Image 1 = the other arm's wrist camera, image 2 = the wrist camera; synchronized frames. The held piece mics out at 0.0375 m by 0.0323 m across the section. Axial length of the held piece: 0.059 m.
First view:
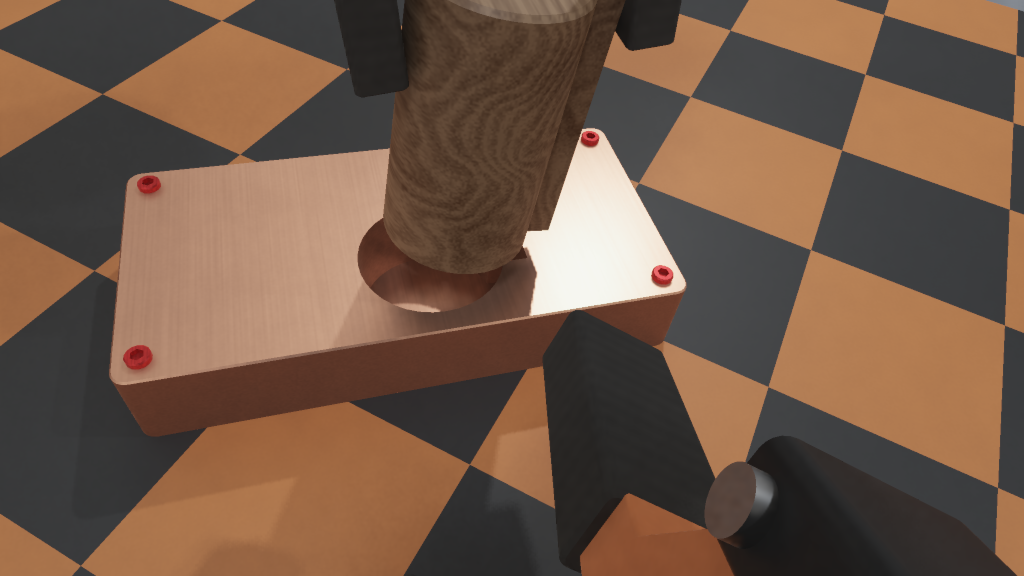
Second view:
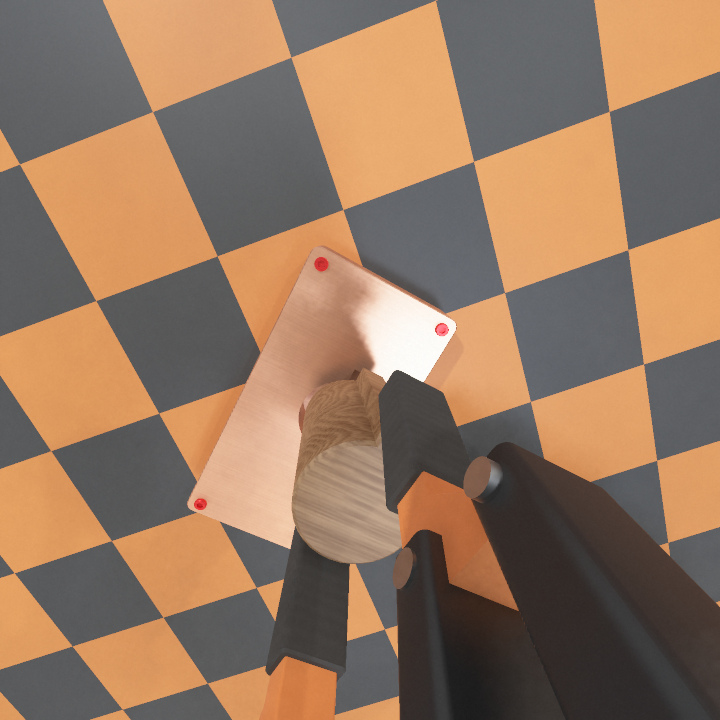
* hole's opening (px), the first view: (431, 255)
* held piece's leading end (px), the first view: (454, 224)
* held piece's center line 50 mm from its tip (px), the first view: (496, 18)
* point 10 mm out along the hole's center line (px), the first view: (431, 225)
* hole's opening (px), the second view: (340, 420)
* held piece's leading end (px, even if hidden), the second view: (346, 419)
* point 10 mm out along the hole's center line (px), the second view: (339, 431)
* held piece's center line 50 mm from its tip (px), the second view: (357, 486)
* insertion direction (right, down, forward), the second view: [-0.05, -0.29, 0.96]
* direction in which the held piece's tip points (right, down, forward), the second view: [-0.10, -0.18, 0.98]
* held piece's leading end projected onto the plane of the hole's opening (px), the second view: (346, 409)
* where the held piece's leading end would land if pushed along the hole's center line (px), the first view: (453, 252)

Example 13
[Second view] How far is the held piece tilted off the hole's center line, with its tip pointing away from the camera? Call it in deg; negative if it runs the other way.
6

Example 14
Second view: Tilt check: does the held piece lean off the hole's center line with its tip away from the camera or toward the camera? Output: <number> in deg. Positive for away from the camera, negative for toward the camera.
6

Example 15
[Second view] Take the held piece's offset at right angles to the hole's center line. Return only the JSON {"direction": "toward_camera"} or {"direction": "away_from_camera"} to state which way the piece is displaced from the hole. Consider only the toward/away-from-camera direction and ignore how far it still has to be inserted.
{"direction": "toward_camera"}

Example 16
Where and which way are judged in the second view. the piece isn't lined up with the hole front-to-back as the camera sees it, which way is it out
forward, toward the camera

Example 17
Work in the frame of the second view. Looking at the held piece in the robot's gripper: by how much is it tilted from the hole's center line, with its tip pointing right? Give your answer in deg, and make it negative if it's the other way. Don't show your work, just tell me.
-3
